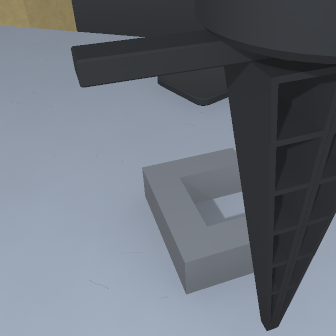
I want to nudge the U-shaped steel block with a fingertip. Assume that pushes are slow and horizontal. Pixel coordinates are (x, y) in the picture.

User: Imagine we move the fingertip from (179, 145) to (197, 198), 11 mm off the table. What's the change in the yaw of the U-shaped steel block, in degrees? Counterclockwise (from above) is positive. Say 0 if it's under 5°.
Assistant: 0
